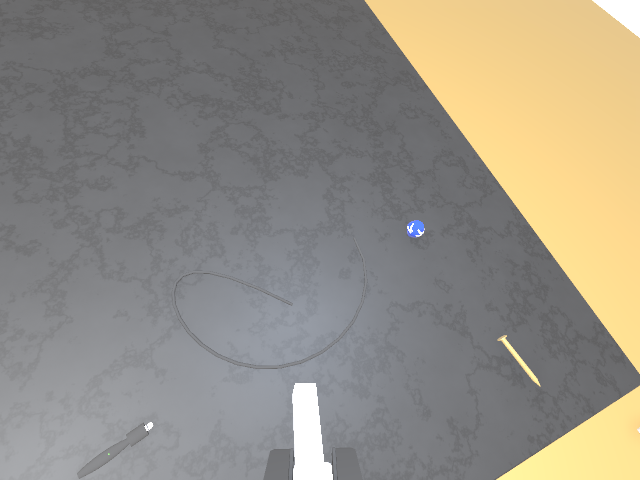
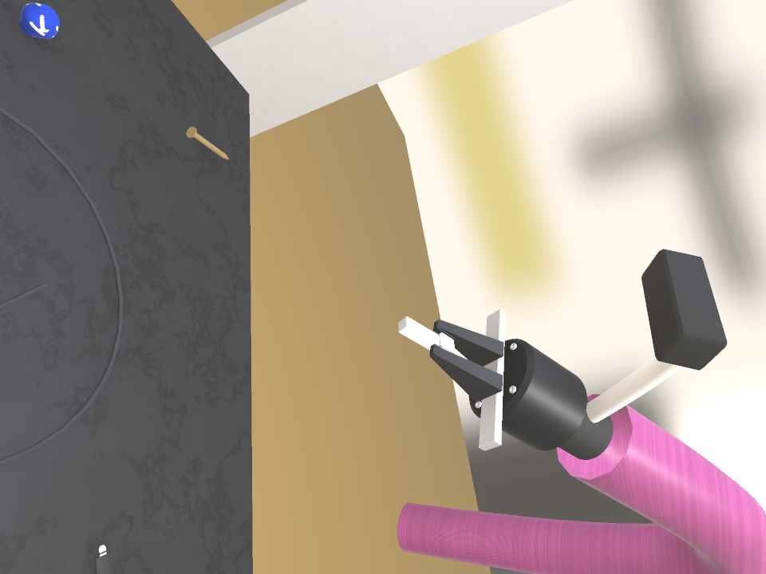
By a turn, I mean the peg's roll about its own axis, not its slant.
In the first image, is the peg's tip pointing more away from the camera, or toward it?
away
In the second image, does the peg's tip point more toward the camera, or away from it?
toward
